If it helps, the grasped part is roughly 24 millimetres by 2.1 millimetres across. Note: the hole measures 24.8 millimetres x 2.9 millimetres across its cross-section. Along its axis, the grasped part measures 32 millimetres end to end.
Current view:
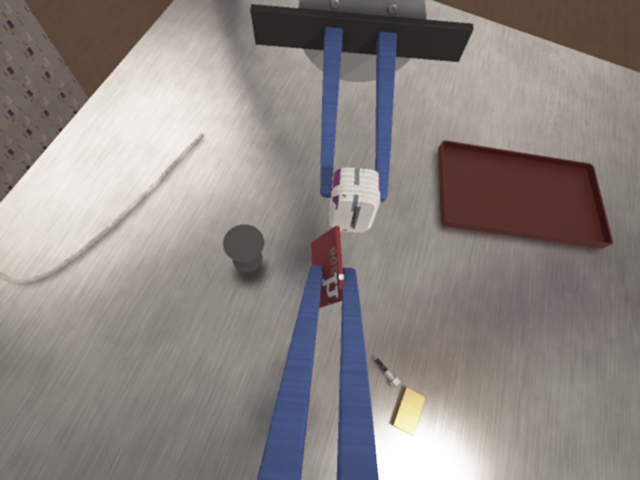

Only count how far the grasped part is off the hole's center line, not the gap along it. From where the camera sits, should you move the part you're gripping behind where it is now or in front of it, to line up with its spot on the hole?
Behind
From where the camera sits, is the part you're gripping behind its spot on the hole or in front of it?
In front
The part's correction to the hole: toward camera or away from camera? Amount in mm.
Away from camera, 5 mm.
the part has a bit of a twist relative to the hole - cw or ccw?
cw
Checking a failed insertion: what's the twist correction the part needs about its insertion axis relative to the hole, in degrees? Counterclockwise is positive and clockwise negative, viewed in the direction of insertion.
25.8°
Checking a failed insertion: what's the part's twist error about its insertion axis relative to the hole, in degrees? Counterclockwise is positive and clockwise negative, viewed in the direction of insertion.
-25.8°
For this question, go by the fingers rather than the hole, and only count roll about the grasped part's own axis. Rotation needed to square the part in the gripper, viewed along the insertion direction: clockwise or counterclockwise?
Counterclockwise
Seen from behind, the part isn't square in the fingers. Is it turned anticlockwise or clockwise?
clockwise
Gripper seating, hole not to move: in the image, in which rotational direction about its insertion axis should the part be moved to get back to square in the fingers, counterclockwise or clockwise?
Counterclockwise
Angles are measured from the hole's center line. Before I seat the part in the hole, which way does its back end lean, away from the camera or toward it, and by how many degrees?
Away from the camera, by 4.3 degrees.
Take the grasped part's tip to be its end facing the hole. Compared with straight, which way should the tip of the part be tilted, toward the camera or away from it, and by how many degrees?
Away from the camera, 4.3°
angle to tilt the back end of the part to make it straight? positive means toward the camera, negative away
+4.3°
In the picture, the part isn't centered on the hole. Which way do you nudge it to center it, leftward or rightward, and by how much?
Rightward, 14 mm
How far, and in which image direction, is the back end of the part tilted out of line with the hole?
7.0° to the right
